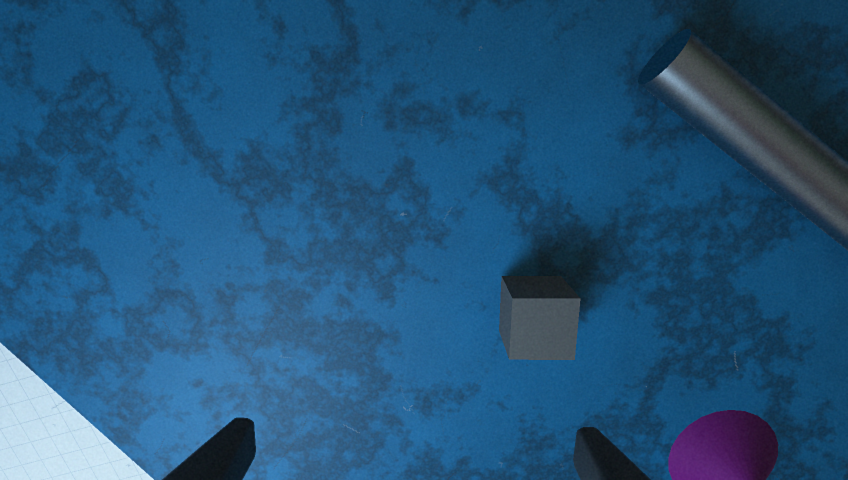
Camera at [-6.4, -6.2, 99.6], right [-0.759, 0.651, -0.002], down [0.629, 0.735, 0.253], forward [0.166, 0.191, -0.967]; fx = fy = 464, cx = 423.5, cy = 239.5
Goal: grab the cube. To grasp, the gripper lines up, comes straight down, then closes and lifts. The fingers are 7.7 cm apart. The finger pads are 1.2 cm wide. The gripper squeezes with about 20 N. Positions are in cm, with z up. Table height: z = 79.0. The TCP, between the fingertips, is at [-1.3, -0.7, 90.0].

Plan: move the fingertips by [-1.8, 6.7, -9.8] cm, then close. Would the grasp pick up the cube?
No
